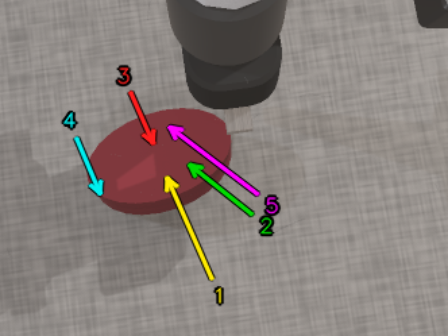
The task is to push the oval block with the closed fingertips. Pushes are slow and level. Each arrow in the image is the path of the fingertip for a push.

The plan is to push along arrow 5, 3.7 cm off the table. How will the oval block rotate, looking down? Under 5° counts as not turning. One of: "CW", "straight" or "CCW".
CCW
